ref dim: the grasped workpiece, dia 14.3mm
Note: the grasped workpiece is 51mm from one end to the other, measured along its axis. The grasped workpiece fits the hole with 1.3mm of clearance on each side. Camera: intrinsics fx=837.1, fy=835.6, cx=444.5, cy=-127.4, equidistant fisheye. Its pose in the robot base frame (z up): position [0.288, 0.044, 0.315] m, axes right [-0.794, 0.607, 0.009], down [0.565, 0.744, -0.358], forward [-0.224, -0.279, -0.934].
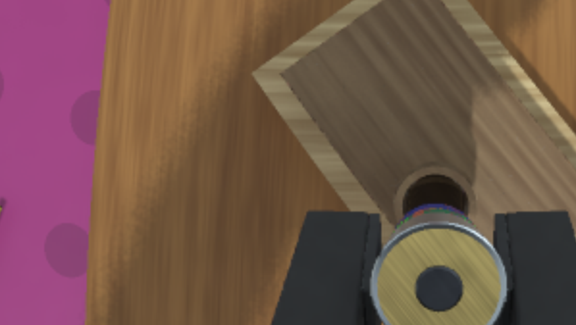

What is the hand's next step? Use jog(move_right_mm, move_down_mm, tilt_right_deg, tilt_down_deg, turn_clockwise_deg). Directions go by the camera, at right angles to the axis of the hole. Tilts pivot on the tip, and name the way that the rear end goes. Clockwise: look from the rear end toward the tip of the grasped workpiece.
jog(-0.1, -4.0, -1, -1, 0)

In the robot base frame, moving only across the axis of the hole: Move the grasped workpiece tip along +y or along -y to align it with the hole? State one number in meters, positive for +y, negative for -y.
-0.0033

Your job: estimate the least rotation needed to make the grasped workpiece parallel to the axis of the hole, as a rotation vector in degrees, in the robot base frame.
[1, 0, 0]

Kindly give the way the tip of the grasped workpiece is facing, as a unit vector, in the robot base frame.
[0.00, -0.01, -1.00]
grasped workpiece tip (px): [435, 246]
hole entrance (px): [435, 206]
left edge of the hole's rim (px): [402, 206]
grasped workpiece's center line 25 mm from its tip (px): [436, 262]
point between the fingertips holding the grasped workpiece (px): [437, 253]
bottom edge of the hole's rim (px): [435, 239]
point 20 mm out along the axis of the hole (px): [435, 209]
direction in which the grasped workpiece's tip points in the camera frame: [-0.02, 0.35, 0.94]

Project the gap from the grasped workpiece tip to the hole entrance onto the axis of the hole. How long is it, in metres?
Can't tell exactly when looking along the axis: probably 0.0700 to 0.0930 m. A look from the side would help.
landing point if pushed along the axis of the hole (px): [436, 222]
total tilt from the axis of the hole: 0.8°
